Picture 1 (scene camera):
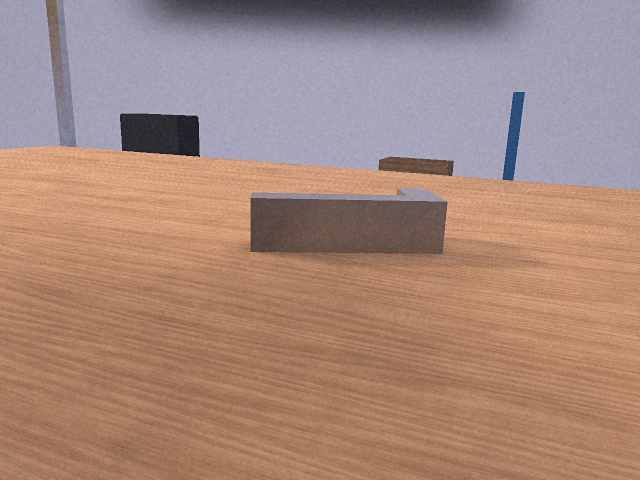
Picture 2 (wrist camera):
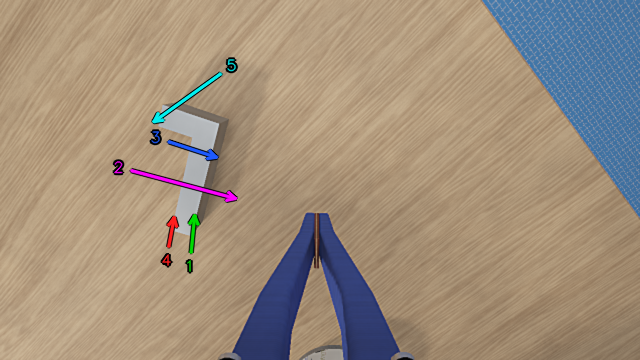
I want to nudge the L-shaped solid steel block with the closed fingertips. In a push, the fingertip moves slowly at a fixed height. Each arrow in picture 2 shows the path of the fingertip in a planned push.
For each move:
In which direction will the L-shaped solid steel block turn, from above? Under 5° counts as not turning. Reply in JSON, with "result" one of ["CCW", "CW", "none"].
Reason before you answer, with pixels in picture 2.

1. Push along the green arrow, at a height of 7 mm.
Center of mass: (197, 163)
Path: (191, 252) to (194, 215)
The line of the push goes through the center of mass.
That leaves almost no lever to turn it.
Answer: {"result": "none"}
